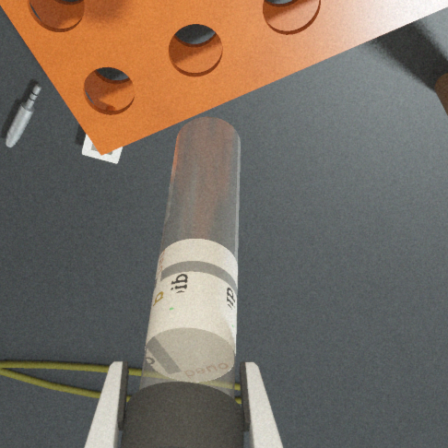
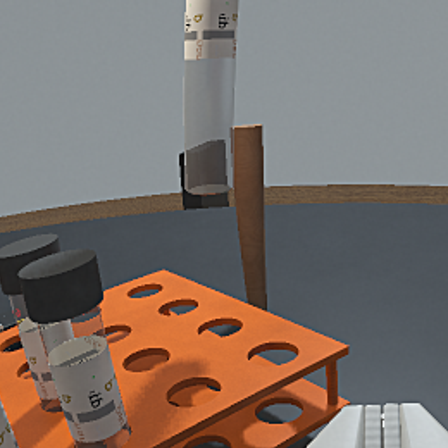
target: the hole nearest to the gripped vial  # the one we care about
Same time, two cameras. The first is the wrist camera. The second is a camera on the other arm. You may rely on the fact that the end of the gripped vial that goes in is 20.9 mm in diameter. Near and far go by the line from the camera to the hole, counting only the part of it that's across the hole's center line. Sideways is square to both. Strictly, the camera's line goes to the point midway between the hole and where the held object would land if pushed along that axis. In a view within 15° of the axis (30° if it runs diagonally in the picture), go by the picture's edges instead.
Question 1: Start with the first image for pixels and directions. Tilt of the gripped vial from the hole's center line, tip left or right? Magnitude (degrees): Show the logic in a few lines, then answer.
Tip at (208, 143)
50 mm back along its center line: (199, 249)
If it were straight, that would be at (213, 244)
The difference has a component of 14.4 px left
At about 3.72 px/mm, that's 14.4 / 3.72 = 3.9 mm
Its rear end leans asin(3.9 / 50) = 4° that way, so its tip points right
Answer: right, 4°

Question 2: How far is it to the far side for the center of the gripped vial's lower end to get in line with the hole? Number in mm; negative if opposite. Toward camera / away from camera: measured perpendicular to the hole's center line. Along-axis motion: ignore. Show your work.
The first image: tip at (208, 143), hole at (195, 51)
The second image: tip at (209, 189), hole at (220, 327)
Let g be the gap along the axis, d the offset away from the first image's camera, and s the offset to the right in the first image
s ≈ 3.4 mm
In the first image it looks 28.3 mm out along the axis: 0.41 g + 0.91 d - 0.01 s = 28.3
In the second image it looks 60.2 mm out along the axis: 0.91 g + 0.06 d + 0.4 s = 60.2
Solving: g = 64.5 mm, d = 2.1 mm
Answer: -2.1

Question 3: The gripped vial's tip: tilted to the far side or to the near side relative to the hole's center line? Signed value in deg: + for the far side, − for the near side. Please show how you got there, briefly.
Tip at (208, 143)
50 mm back along its center line: (199, 249)
If it were straight, that would be at (213, 244)
The difference has a component of 4.9 px to the far side
At about 2.79 px/mm, that's 4.9 / 2.79 = 1.8 mm
Its rear end leans asin(1.8 / 50) = 2° that way, so its tip points to the near side
Answer: -2
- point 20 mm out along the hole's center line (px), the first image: (196, 74)
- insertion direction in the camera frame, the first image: [0.02, -0.70, 0.72]
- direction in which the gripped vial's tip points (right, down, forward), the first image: [0.09, -0.72, 0.68]
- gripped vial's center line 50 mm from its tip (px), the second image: (209, 74)
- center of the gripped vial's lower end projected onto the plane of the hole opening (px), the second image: (223, 323)
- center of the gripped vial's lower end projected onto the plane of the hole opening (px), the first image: (204, 56)

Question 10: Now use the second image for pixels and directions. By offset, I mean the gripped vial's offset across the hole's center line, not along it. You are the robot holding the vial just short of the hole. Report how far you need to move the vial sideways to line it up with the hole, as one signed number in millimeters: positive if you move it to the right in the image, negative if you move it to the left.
-1.8 mm

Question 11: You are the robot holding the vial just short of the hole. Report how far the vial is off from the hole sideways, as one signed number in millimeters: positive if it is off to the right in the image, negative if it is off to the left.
+1.8 mm

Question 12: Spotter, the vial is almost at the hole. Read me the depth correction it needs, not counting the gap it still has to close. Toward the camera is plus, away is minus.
+3.7 mm

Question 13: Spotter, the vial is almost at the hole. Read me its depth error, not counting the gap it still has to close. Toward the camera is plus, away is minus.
-3.7 mm
